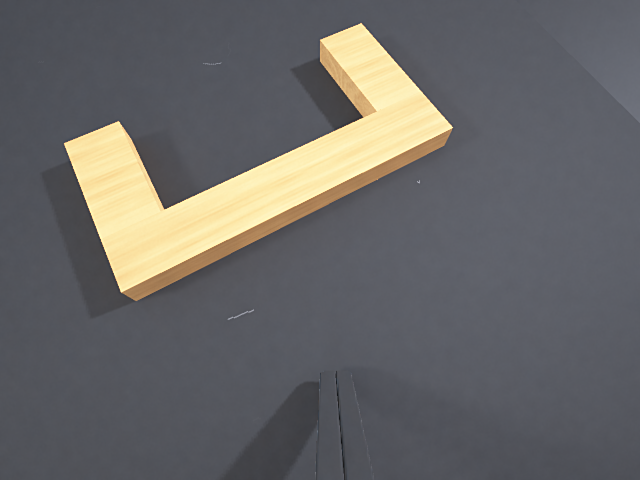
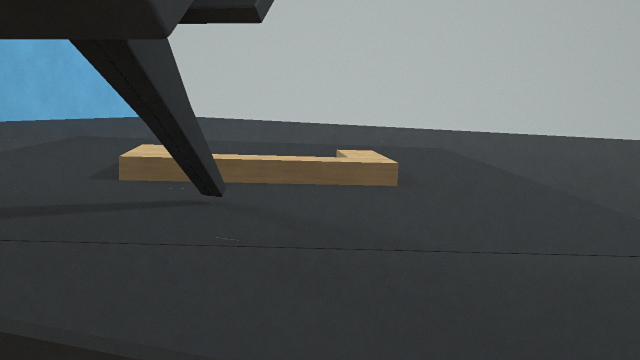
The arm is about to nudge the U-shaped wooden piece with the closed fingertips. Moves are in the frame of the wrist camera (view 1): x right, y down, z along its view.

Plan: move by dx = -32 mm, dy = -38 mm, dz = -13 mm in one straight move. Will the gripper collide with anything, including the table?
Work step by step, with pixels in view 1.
Path of the gripper's tip: (335, 375) to (233, 266)
Height above the table: 4 mm to 31 mm
Nothing is in the way.
Answer: No

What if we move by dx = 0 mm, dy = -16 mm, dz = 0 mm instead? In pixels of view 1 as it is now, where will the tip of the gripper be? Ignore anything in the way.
(335, 328)

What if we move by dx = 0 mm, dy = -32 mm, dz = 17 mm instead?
(333, 276)

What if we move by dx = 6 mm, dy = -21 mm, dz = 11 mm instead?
(349, 307)
